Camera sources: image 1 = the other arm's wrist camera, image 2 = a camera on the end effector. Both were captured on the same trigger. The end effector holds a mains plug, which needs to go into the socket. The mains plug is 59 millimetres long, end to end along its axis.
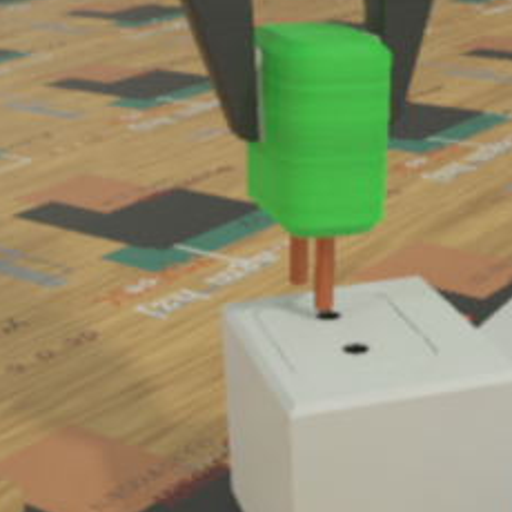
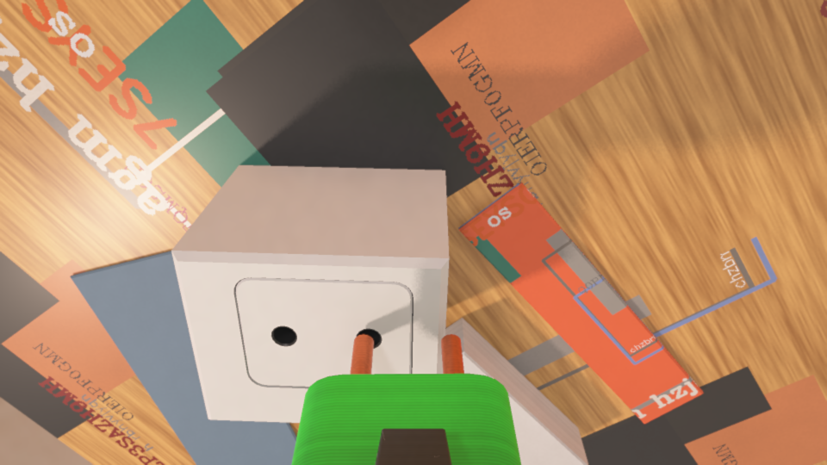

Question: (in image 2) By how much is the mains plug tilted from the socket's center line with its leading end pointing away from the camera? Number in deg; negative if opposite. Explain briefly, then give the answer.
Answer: If it were straight, the mains plug would be seen about 39° from end-on
It's seen about 43° from end-on
Its back end leans 43 - 39 = 4° farther from the camera, so its leading end points closer to the camera
So: -4
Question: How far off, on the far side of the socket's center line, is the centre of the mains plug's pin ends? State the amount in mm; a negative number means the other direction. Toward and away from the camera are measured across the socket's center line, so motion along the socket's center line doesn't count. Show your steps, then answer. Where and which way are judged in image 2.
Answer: Image 2: leading end at [407, 340], socket at [326, 337]
Image 1: leading end at [310, 295], socket at [341, 331]
Let g be the gap along the axis, d the offset away from image 2's camera, and s the offset to the right in image 2
s ≈ 17.7 mm
In image 2 it looks -3.4 mm out along the axis: 0.65 g + 0.76 d - 0.08 s = -3.4
In image 1 it looks 8.4 mm out along the axis: 0.92 g + 0.06 d + 0.39 s = 8.4
Solving: g = 1.9 mm, d = -4.2 mm
So: -4.2
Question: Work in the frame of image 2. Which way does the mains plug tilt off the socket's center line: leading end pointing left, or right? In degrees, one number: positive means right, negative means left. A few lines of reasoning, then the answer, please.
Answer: Leading end at [407, 340]
20 mm back along its center line: [407, 414]
If it were straight, that would be at [402, 408]
The difference has a component of 5.3 px right
At about 5.28 px/mm, that's 5.3 / 5.28 = 1.0 mm
Its back end leans asin(1.0 / 20) = 3° that way, so its leading end points left
So: -3
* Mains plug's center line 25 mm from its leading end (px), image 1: [312, 187]
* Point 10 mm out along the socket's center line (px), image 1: [340, 288]
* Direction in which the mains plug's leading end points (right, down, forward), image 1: [-0.01, 0.94, 0.33]
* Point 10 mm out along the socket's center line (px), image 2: [318, 368]
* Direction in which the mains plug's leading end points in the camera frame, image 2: [-0.01, -0.54, 0.84]
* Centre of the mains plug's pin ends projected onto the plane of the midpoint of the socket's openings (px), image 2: [407, 334]
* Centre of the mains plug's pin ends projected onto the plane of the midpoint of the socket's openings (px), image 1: [310, 303]
